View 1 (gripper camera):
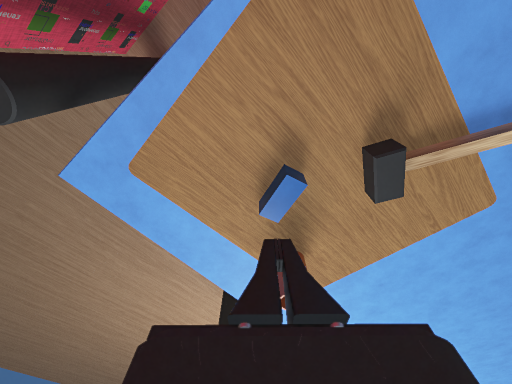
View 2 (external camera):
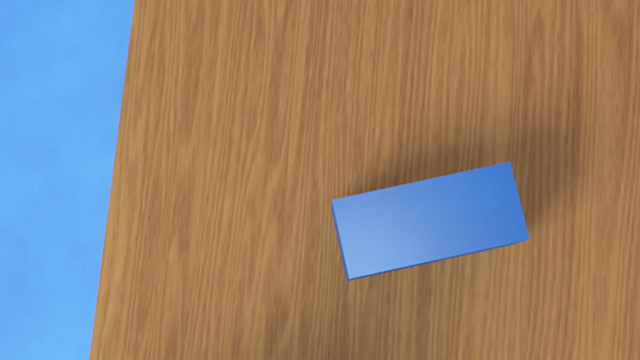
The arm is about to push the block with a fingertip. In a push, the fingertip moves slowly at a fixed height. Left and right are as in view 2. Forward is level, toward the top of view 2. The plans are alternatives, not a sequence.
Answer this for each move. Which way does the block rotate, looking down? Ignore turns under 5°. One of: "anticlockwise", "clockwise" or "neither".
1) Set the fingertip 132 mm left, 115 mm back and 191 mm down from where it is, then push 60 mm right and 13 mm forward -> anticlockwise
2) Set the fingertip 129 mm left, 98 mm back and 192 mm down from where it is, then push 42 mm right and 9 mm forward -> neither
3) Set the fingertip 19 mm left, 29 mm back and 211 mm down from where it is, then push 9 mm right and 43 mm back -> clockwise
